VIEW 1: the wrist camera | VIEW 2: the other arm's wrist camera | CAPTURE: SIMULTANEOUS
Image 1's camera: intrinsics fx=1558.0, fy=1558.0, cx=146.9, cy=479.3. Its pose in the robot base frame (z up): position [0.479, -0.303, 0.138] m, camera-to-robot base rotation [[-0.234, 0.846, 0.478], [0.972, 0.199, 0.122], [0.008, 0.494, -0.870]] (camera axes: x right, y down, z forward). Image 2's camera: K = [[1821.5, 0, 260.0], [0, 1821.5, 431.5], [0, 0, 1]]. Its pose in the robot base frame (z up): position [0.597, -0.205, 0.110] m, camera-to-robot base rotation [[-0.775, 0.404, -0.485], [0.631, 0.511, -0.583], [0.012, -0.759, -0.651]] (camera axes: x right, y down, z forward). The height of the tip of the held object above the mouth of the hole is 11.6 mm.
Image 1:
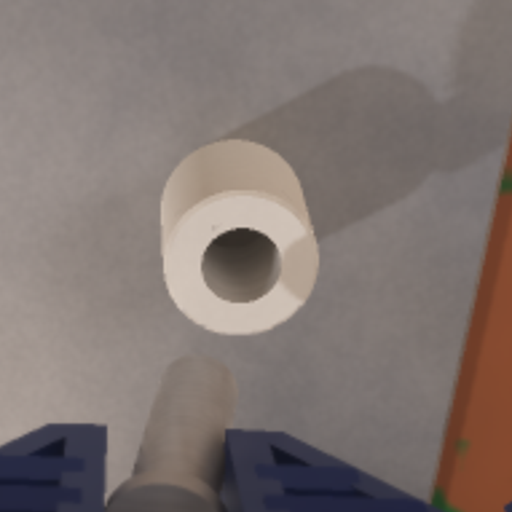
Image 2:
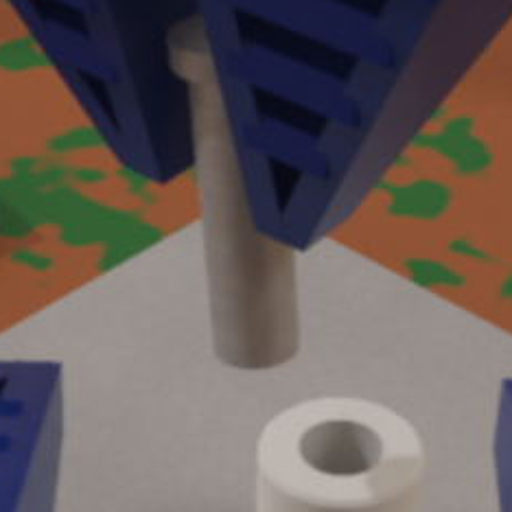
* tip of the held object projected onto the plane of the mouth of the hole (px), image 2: [255, 466]
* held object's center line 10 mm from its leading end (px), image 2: [247, 223]
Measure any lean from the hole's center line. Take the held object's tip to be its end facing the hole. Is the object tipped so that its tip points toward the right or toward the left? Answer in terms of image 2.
Its tip points toward the right.
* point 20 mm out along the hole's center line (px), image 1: [258, 370]
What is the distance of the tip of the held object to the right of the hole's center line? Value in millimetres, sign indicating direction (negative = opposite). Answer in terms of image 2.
-7
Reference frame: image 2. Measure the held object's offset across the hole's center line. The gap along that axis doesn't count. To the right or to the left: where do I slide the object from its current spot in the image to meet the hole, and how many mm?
To the right, 7 mm
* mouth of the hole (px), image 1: [241, 266]
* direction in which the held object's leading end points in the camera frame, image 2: [0.06, 0.83, 0.56]
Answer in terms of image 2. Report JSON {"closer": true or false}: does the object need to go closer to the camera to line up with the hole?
{"closer": false}
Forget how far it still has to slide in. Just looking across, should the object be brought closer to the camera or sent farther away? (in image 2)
farther away
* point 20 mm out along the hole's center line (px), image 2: [353, 233]
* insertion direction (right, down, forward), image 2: [-0.01, 0.76, 0.65]
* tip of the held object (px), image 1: [197, 391]
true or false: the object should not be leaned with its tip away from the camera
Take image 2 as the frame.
false
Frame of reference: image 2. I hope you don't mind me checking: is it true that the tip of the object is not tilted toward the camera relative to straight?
No
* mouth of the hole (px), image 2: [341, 447]
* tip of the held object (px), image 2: [256, 346]
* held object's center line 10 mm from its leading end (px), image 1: [184, 447]
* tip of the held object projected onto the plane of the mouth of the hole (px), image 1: [192, 330]
